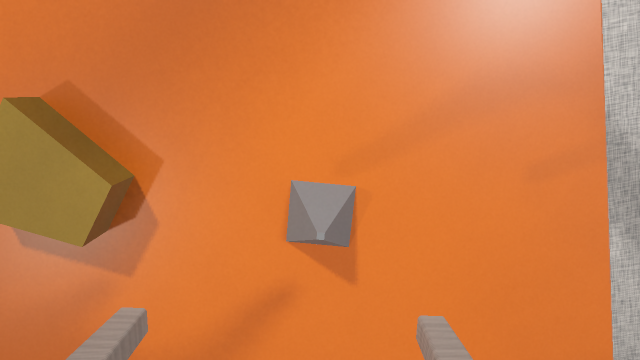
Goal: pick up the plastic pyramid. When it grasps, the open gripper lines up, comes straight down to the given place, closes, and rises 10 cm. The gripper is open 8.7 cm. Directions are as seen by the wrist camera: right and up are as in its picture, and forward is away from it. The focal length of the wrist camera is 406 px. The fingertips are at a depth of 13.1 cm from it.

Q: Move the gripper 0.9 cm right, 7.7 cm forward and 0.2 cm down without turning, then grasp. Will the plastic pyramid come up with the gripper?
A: No
